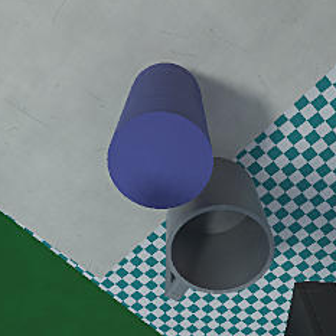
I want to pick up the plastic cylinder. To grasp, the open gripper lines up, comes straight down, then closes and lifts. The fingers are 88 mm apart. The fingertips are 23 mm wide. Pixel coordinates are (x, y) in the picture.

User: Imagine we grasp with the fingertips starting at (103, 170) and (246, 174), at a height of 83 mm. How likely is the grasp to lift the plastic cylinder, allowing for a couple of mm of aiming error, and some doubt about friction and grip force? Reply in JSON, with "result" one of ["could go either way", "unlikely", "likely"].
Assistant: {"result": "could go either way"}
